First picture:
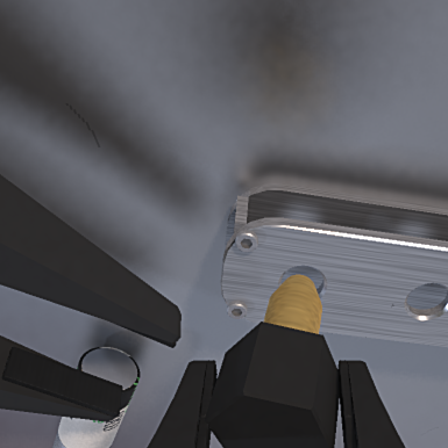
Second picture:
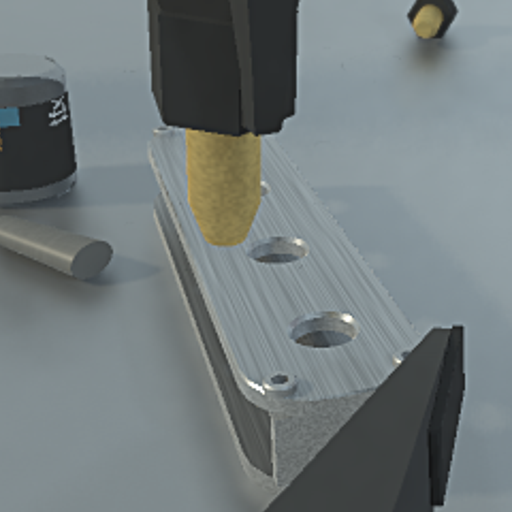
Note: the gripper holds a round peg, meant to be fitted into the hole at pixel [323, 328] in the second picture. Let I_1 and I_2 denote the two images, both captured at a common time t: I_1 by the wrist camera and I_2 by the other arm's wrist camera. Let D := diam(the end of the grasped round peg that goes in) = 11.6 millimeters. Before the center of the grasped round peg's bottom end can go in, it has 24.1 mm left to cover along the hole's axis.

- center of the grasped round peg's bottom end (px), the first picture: [299, 287]
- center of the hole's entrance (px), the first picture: [302, 285]
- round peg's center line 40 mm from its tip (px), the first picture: [270, 427]
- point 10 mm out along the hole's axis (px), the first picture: [303, 309]
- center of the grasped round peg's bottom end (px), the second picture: [225, 235]
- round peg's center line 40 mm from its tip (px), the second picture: [222, 8]
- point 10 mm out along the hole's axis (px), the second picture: [322, 281]
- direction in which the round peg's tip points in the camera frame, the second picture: [-0.12, 0.85, 0.51]
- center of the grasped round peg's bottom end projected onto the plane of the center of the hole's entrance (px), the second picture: [233, 358]
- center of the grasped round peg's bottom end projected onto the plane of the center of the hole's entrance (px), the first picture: [297, 227]
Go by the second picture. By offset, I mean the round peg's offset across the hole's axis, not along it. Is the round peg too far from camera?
No
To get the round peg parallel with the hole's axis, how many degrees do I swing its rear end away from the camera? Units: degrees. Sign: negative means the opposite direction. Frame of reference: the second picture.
8
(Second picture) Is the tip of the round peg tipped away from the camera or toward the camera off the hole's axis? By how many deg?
away, 8°
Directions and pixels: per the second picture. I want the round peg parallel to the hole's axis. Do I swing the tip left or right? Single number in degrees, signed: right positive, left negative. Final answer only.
3
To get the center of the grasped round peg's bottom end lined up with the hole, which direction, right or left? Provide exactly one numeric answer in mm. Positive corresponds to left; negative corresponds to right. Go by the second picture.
-16
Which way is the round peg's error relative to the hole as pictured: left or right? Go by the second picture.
Left
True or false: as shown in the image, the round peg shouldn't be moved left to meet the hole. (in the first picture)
True
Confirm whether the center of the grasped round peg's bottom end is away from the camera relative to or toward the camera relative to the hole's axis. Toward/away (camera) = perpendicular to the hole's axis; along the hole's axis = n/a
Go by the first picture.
toward
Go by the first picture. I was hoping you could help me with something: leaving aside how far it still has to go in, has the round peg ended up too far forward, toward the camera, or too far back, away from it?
forward
